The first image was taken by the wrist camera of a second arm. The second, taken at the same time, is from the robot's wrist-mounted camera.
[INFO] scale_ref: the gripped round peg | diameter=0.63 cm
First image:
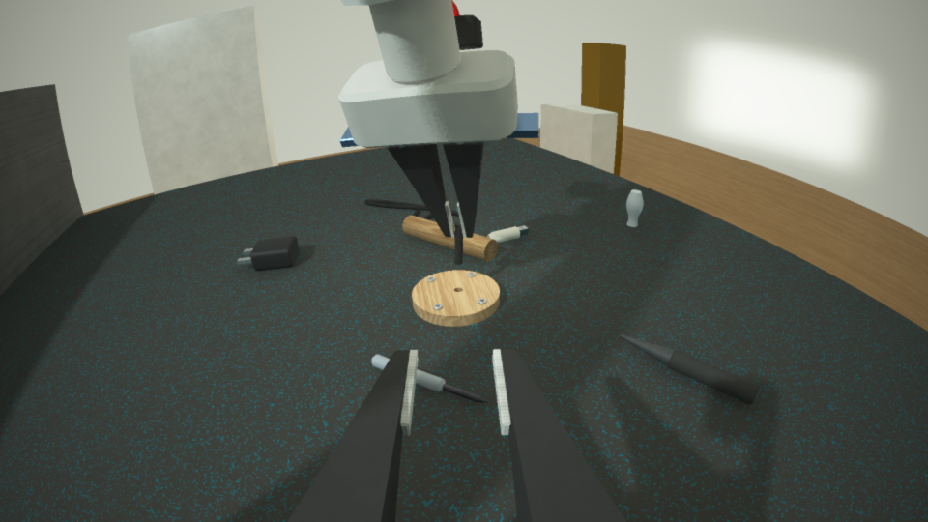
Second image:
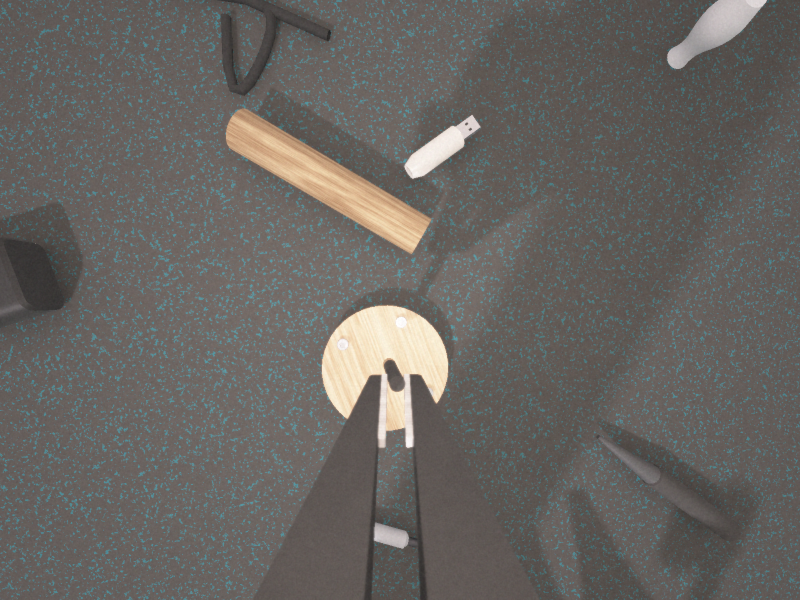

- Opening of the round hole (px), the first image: (458, 289)
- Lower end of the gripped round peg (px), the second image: (390, 366)
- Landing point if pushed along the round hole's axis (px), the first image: (459, 287)
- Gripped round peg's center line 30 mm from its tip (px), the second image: (396, 382)
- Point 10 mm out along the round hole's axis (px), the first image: (458, 278)

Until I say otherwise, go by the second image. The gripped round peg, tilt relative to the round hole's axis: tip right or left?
Left
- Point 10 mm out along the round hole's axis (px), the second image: (389, 368)
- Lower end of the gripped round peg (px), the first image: (458, 262)
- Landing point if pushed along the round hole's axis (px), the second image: (389, 357)
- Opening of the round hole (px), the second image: (389, 364)

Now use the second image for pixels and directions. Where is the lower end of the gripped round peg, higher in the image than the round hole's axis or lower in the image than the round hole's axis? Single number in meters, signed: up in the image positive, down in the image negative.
+0.0037

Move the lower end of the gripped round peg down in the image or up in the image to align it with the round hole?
Down
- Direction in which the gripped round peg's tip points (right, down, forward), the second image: [-0.12, -0.02, 0.99]

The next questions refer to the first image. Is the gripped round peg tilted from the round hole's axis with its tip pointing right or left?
Left

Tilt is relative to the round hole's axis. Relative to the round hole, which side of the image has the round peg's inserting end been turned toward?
Left
